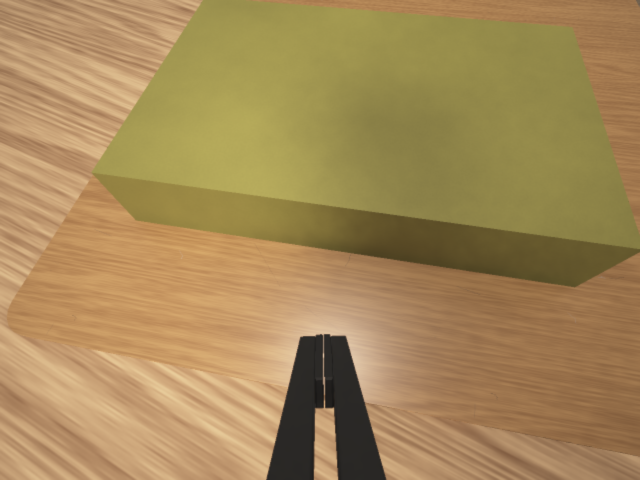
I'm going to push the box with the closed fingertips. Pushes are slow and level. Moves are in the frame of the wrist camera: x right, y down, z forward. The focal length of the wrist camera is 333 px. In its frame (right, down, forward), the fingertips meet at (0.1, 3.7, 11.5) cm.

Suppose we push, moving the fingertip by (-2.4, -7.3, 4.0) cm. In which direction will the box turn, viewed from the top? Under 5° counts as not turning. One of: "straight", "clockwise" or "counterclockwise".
clockwise

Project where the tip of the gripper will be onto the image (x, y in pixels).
(271, 161)

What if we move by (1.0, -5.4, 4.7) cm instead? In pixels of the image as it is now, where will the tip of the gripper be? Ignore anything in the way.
(343, 204)

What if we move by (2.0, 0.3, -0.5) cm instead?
(383, 358)
